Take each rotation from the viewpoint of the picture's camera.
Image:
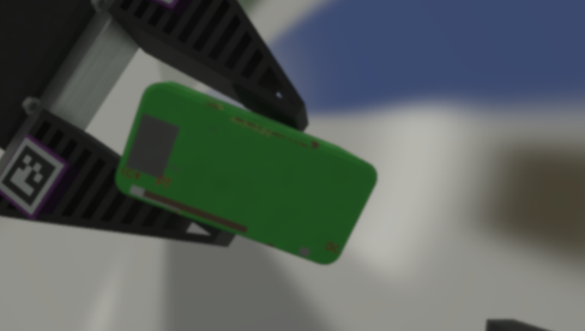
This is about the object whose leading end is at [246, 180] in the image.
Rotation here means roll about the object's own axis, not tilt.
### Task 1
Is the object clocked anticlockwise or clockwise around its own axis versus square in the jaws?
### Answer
anticlockwise
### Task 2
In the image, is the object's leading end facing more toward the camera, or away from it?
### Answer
toward
